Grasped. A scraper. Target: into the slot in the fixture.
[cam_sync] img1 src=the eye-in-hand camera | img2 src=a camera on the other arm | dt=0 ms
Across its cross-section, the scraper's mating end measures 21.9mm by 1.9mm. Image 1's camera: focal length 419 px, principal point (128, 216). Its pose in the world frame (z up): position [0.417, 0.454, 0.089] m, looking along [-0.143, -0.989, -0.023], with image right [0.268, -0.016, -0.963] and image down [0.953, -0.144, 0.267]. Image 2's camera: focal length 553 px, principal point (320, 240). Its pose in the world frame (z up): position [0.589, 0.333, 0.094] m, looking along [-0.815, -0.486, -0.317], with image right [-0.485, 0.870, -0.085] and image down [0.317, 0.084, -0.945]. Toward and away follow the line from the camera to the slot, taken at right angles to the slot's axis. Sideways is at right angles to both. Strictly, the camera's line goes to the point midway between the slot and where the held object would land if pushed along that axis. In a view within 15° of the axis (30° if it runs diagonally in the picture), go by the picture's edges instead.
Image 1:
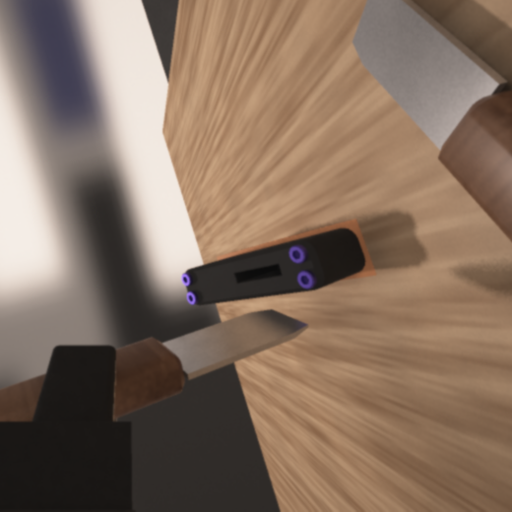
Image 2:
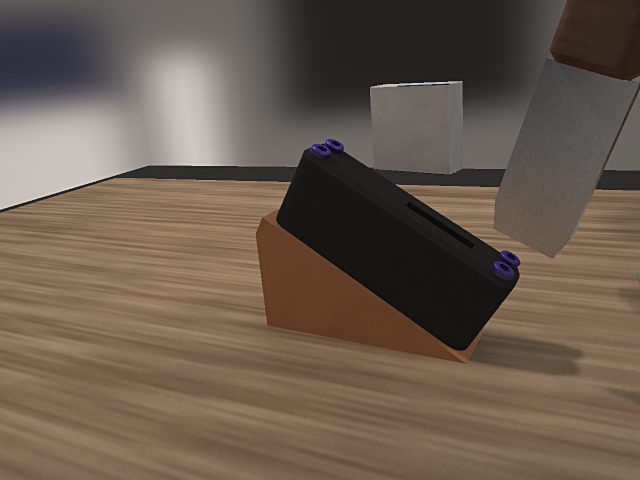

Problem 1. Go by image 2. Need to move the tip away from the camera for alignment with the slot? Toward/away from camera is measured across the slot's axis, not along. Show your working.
Image 2: tip at (522, 242), slot at (439, 224)
Image 1: tip at (289, 317), slot at (256, 274)
Let g be the gap along the axis, d the offset away from image 2's camera, and s the offset to the right in image 2
s ≈ 22.0 mm
In image 2 it looks 6.8 mm out along the axis: 0.91 g + 0.41 d - 0.03 s = 6.8
In image 1 it looks 17.0 mm across the axis (down is positive): -1.0 d + 0.06 s = 17.0
Solving: g = 15.3 mm, d = -15.7 mm
Answer: Yes
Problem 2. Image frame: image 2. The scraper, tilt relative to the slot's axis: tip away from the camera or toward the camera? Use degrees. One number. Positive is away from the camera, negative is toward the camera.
0
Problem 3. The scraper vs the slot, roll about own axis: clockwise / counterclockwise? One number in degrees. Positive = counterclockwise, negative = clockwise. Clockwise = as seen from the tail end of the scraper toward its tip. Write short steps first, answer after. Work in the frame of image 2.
Across its tip, its midline runs from (494, 228) to (552, 258)
Matched to the slot, that would run from (490, 230) to (555, 255)
So it's rolled about 17° clockwise
Answer: -17
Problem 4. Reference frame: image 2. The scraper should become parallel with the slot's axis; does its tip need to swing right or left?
Left
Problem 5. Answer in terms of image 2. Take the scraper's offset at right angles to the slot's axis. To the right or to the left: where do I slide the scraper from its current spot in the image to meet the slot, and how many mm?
To the left, 22.0 mm
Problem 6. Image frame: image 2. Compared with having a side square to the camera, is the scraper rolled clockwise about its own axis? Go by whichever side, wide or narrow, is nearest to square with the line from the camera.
Yes
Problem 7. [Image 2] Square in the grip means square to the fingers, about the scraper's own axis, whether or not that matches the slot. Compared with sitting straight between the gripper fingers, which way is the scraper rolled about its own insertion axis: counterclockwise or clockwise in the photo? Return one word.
counterclockwise
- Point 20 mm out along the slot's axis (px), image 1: (221, 286)
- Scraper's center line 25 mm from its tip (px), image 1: (226, 340)
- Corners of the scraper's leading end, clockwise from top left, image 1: (271, 309), (308, 324), (308, 327), (272, 311)
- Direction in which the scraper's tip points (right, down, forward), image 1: [0.92, -0.21, 0.33]
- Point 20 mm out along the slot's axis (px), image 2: (473, 170)
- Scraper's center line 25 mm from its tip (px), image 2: (558, 153)
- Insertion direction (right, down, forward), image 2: [-0.37, 0.77, 0.52]
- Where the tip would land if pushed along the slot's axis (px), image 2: (491, 284)
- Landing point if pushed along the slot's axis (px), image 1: (316, 305)
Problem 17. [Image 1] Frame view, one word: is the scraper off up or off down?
down
